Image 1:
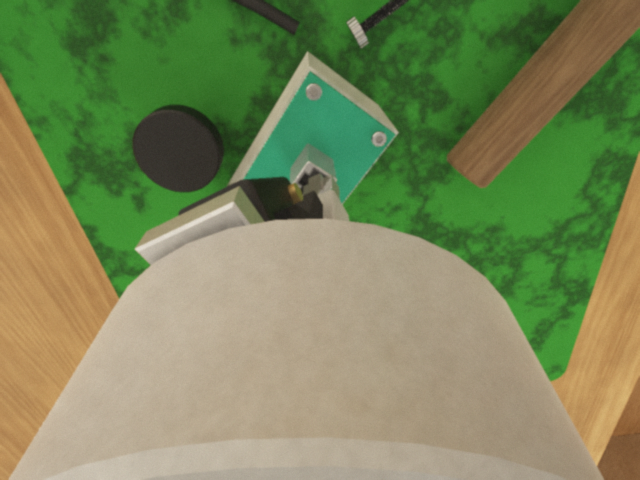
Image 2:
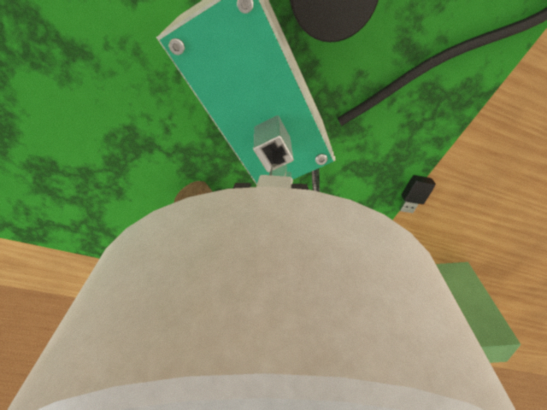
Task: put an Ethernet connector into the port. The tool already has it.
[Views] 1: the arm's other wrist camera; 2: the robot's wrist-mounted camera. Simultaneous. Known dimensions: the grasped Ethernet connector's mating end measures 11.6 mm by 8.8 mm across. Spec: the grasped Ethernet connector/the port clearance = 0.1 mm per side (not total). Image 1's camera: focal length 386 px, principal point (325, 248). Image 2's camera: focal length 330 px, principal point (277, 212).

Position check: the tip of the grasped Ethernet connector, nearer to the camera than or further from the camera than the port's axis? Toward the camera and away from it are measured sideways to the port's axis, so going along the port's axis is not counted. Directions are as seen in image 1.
Nearer
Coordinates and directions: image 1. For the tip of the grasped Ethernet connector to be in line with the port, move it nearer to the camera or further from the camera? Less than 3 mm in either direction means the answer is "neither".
Further
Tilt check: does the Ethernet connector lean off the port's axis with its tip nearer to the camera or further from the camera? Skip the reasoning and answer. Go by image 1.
Nearer
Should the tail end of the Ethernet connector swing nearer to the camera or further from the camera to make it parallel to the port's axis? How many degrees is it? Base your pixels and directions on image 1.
10 degrees nearer
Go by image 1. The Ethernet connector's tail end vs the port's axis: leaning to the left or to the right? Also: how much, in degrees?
3 degrees left
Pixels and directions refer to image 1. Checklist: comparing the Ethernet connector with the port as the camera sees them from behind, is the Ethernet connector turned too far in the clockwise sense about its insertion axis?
Yes
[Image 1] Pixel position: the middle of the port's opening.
(312, 185)
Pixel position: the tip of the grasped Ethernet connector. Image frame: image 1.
(321, 186)
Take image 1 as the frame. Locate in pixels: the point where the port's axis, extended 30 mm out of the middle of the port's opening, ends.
(314, 220)
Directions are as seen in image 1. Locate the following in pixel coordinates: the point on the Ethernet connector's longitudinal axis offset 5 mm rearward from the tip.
(321, 194)
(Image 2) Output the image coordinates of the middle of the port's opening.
(273, 155)
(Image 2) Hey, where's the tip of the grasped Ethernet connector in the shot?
(279, 175)
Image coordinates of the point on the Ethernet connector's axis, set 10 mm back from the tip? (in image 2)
(276, 186)
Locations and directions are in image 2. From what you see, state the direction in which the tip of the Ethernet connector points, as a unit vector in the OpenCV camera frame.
[0.10, -0.54, 0.84]
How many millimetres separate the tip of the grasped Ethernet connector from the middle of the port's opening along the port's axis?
10.8 mm
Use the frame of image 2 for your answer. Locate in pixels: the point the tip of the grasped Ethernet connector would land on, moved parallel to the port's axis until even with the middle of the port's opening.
(278, 163)
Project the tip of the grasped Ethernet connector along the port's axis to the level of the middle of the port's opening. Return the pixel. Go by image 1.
(320, 175)
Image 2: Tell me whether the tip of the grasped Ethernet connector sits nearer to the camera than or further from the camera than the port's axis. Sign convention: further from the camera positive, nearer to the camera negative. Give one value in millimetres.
4.6
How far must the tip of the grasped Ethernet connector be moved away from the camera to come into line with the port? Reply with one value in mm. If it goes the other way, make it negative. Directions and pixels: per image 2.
-4.6
